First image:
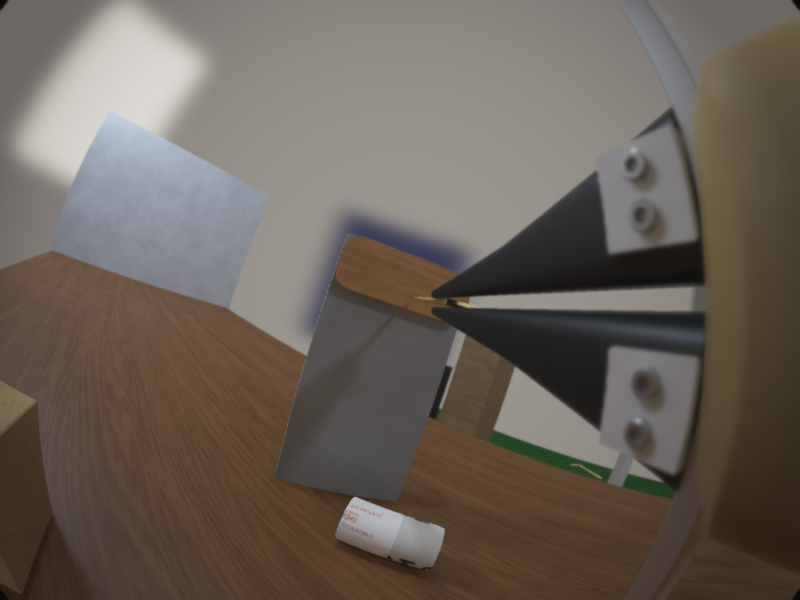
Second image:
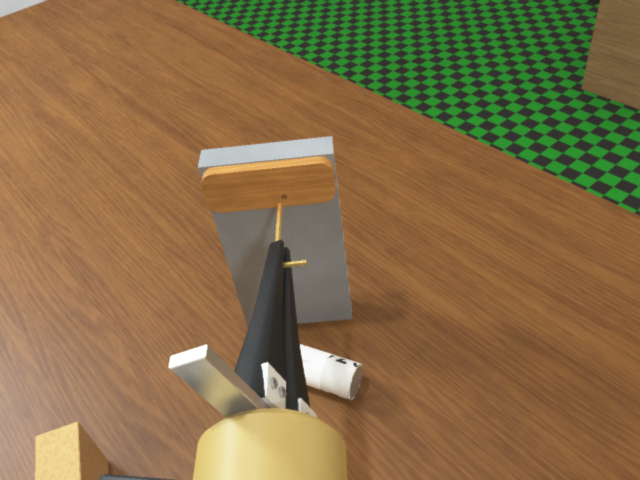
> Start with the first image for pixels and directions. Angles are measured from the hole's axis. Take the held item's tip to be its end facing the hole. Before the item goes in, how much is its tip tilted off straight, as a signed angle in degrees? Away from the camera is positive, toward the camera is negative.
+3°

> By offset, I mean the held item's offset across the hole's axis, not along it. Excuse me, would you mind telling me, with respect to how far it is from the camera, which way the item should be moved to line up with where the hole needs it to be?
Farther from the camera

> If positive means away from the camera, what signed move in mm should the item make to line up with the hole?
+3 mm

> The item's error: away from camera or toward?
Toward the camera.

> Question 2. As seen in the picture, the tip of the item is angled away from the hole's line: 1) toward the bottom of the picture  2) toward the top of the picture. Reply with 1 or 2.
2

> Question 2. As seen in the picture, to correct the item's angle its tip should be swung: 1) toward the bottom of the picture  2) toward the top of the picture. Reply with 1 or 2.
1
